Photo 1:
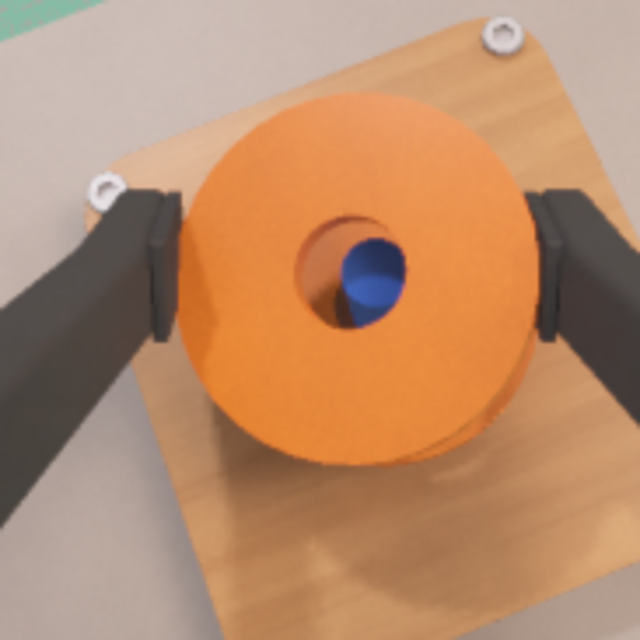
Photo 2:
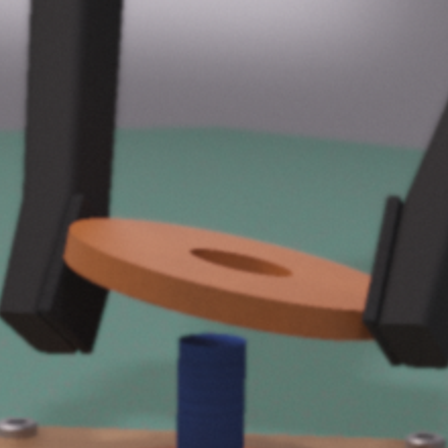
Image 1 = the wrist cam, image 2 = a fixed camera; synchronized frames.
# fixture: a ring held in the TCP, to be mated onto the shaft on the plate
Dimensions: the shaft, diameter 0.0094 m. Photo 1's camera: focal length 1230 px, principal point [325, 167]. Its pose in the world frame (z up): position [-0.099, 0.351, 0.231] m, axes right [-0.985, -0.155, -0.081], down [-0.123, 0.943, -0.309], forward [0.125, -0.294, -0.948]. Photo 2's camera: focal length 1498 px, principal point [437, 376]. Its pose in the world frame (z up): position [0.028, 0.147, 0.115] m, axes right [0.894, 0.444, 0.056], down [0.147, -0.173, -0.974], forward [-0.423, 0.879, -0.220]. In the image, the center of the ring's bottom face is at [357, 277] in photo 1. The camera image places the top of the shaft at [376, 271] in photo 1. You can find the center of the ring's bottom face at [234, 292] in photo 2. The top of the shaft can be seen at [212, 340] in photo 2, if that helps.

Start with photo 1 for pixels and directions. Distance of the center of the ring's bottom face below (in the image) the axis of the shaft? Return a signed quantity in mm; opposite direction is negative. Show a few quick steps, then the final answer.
Lower end at [357, 277], shaft at [376, 271]
Gap along the axis ≈ 6.6 mm
Pushed straight on, it lands at [360, 288]
Its miss has a component of 16.2 px toward the bottom of the picture
Scale that way ≈ 7.41 px/mm
Offset = 16.2 / 7.41 = 2.2 mm
So: +2.2
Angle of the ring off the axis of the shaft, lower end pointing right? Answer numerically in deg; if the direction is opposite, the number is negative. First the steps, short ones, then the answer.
Lower end at [357, 277]
10 mm back along its center line: [338, 264]
If it were straight, that would be at [352, 258]
The difference has a component of 14.1 px left
At about 8.37 px/mm, that's 14.1 / 8.37 = 1.7 mm
Its top leans asin(1.7 / 10) = 10° that way, so its lower end points right
So: +10
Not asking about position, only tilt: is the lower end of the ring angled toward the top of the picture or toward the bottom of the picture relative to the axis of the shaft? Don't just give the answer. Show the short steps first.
Lower end at [357, 277]
10 mm back along its center line: [338, 264]
If it were straight, that would be at [352, 258]
The difference has a component of 5.5 px toward the bottom of the picture
At about 8.17 px/mm, that's 5.5 / 8.17 = 0.7 mm
Its top leans asin(0.7 / 10) = 4° that way, so its lower end points toward the top of the picture
So: Up
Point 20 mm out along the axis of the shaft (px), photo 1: [368, 232]
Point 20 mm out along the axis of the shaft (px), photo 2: [216, 194]
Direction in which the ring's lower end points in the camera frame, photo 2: [-0.24, 0.95, 0.20]
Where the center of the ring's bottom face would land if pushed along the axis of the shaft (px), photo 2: [233, 339]
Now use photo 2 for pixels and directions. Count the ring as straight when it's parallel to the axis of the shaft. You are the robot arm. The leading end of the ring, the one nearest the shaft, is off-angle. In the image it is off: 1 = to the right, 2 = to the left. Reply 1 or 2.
2
